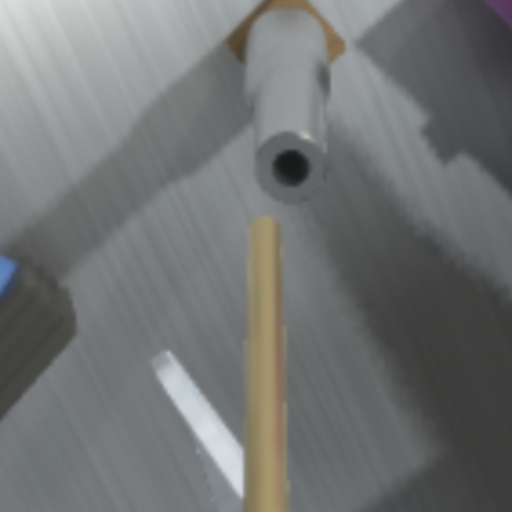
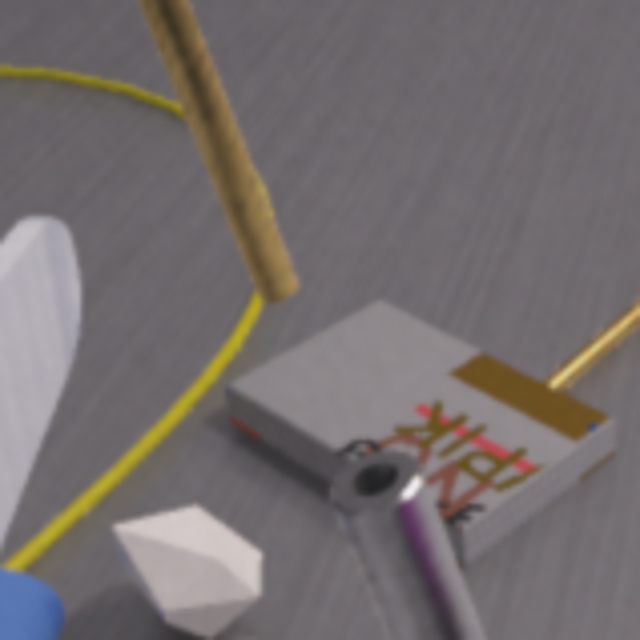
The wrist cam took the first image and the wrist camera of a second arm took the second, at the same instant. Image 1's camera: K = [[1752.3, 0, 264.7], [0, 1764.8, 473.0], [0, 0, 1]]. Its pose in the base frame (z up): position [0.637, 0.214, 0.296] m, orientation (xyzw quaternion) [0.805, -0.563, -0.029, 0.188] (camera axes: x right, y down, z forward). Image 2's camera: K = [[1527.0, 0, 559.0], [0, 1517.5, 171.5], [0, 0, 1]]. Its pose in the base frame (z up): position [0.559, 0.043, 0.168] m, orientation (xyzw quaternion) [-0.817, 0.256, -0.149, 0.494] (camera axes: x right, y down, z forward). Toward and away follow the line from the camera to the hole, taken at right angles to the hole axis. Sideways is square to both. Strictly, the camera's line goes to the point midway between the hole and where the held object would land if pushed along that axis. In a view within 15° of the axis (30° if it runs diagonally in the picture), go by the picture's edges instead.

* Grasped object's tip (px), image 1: (265, 232)
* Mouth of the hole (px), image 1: (291, 168)
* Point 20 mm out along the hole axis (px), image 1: (293, 221)
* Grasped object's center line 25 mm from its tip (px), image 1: (265, 314)
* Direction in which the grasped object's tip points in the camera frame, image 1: [0.00, -0.48, 0.88]
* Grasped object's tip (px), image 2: (279, 290)
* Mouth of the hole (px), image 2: (374, 479)
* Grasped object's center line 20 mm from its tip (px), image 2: (209, 117)
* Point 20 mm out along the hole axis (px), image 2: (316, 329)
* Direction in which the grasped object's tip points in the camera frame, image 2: [0.23, 0.84, 0.49]
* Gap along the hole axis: 24 mm
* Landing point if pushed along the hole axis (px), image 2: (351, 471)
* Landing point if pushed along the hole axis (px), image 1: (265, 167)

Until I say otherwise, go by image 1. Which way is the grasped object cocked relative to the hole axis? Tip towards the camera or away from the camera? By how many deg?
0°

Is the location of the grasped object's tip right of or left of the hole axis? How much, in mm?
3 mm left

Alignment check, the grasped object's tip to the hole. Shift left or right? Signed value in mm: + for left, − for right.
-3
